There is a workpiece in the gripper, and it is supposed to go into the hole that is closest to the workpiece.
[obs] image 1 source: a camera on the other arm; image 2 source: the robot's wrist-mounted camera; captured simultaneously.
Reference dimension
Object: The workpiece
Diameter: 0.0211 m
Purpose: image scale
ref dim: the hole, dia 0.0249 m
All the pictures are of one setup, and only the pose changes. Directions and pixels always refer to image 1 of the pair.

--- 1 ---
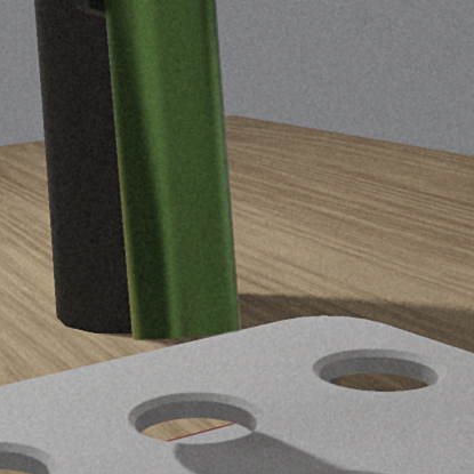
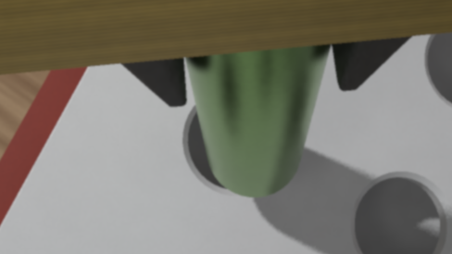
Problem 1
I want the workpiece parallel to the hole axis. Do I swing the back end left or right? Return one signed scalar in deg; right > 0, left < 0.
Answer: 3
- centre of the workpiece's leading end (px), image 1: (186, 334)

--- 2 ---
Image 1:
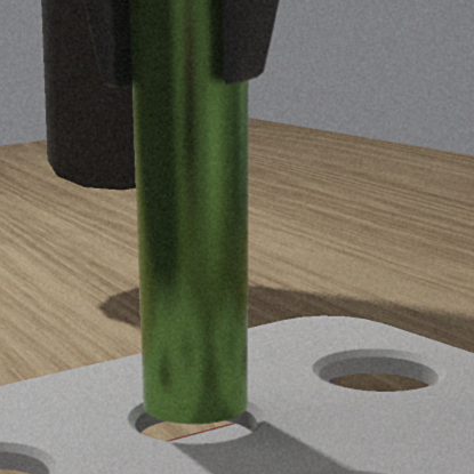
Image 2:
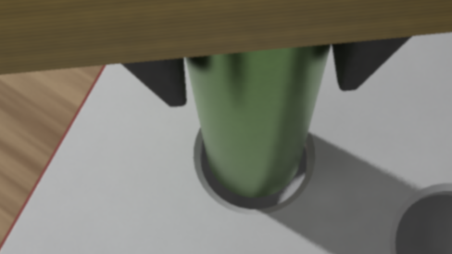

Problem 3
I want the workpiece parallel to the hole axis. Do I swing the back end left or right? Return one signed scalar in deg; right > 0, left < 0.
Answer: 0
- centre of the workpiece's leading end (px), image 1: (195, 404)

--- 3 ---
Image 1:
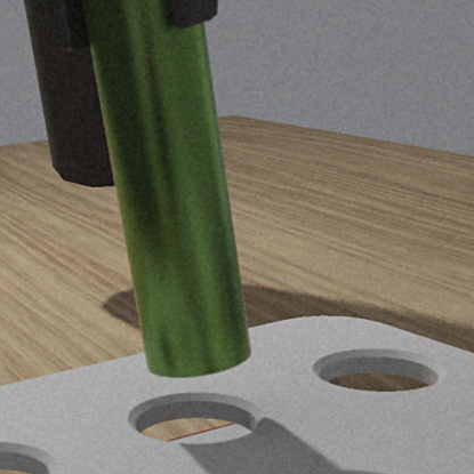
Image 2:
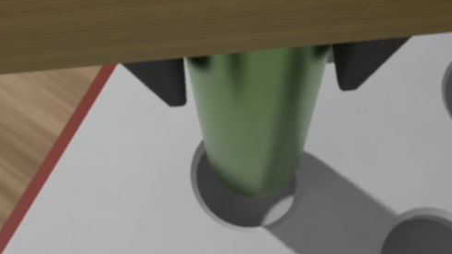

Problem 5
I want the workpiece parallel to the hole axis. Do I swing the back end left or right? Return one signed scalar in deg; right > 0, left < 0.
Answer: 8
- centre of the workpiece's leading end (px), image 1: (198, 359)

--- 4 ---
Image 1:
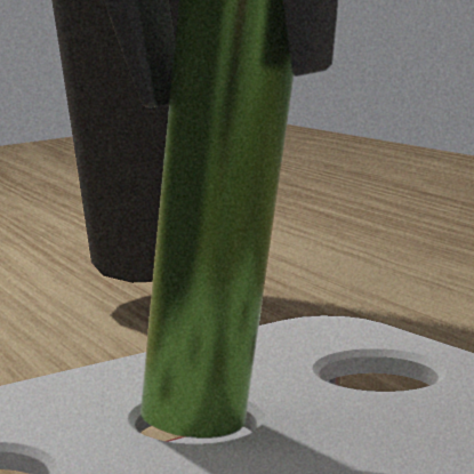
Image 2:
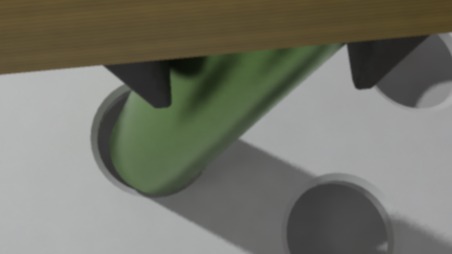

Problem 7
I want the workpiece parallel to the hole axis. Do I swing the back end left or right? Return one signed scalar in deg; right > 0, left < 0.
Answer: -7
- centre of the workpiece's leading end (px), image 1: (192, 415)

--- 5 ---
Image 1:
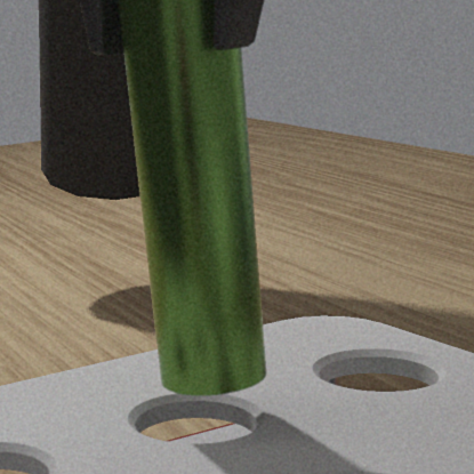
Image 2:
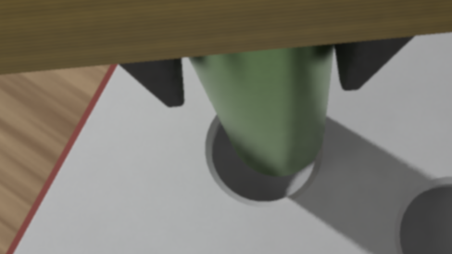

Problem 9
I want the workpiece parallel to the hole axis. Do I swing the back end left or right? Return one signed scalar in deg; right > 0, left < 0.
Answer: 4
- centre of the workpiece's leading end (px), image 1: (213, 376)

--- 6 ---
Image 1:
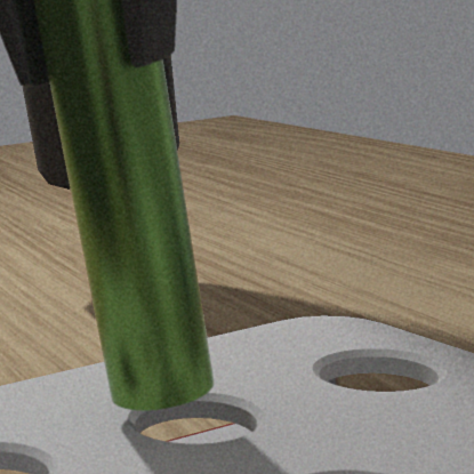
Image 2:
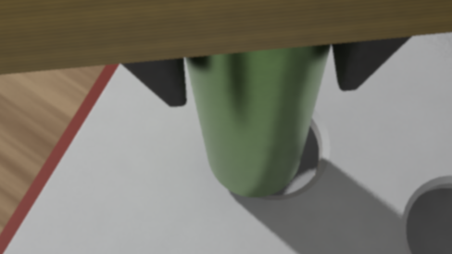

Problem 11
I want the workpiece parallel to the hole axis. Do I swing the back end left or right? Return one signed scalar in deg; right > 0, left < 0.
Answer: 8
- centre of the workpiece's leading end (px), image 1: (162, 389)
